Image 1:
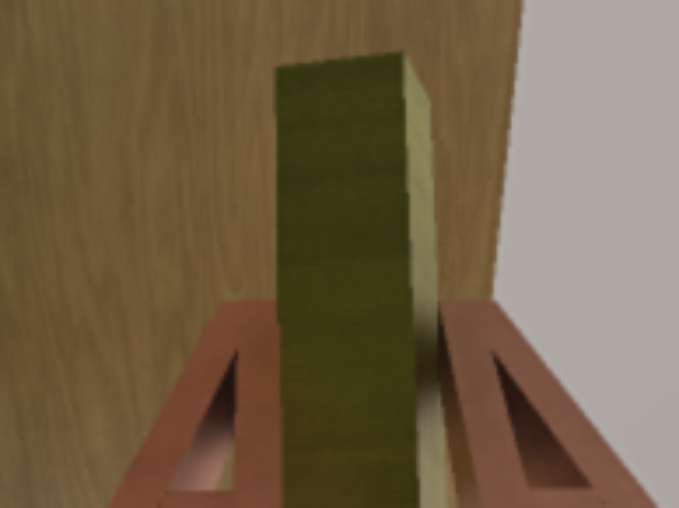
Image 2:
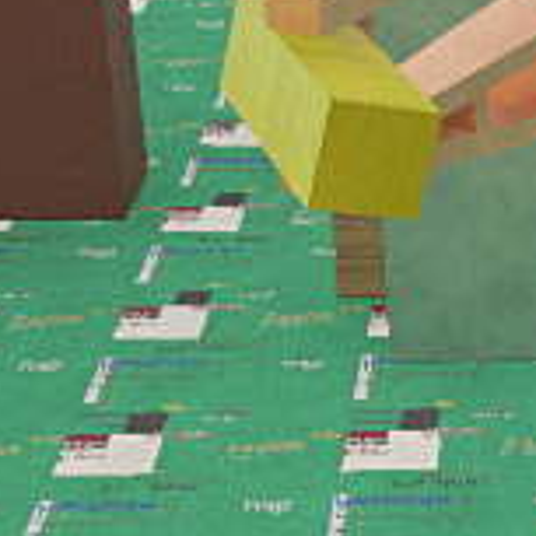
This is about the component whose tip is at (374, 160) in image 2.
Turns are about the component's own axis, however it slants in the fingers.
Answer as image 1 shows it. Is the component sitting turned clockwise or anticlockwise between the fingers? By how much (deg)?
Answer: 16 degrees anticlockwise

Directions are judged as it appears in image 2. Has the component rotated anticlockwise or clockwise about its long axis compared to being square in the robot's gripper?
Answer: clockwise

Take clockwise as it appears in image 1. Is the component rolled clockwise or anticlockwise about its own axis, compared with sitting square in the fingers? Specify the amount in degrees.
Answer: 16 degrees anticlockwise
